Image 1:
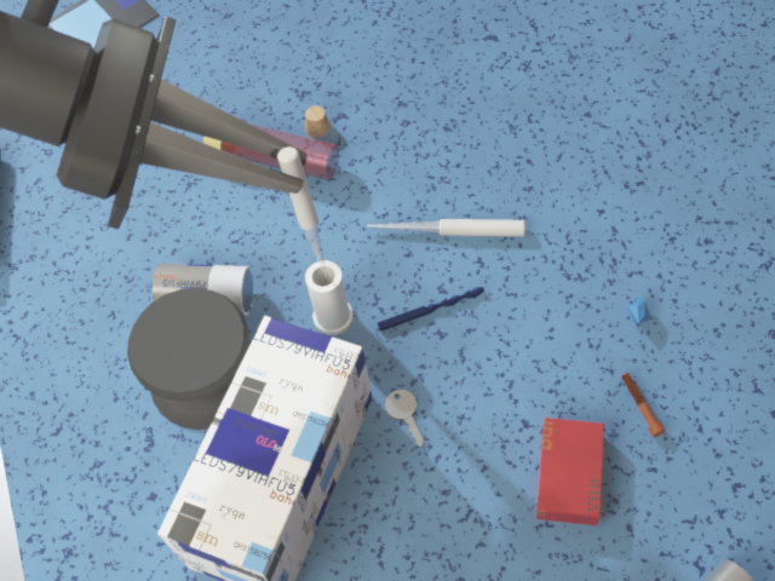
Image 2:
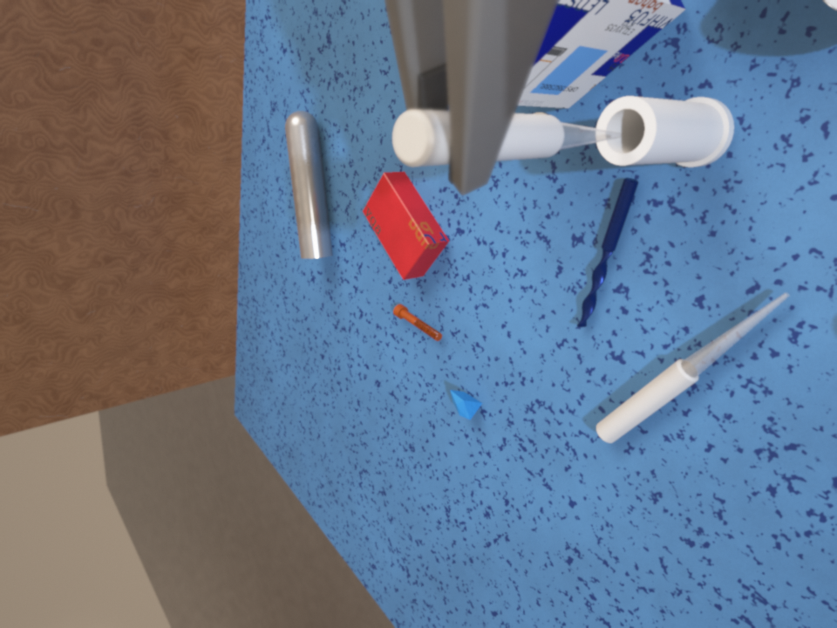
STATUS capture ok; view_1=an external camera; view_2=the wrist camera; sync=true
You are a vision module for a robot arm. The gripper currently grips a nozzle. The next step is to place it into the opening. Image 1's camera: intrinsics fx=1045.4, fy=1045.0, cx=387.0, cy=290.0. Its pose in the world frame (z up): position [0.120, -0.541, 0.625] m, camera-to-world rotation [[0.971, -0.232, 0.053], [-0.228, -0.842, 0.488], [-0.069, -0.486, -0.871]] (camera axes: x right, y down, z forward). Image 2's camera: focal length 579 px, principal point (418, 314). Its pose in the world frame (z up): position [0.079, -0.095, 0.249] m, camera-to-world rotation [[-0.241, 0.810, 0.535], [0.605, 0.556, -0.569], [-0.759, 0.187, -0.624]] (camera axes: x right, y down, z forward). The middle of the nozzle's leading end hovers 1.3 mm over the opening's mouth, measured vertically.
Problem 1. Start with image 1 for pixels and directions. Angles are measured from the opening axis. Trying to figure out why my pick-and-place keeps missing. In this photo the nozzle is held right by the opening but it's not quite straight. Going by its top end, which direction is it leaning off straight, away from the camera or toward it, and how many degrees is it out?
Away from the camera, 8°

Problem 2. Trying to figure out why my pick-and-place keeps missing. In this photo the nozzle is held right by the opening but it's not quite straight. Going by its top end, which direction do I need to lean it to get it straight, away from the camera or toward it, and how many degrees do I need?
Toward the camera, 8°

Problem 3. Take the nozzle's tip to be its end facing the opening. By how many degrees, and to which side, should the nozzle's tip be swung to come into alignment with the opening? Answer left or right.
3 degrees, left
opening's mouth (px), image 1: (323, 276)
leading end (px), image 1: (326, 275)
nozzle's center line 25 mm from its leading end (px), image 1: (318, 250)
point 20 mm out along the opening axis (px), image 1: (319, 260)
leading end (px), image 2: (618, 135)
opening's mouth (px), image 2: (624, 131)
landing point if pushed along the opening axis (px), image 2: (620, 135)
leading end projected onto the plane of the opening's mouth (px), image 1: (326, 276)

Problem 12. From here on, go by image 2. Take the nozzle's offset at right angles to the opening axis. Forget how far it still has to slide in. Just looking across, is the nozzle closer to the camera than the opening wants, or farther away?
farther away
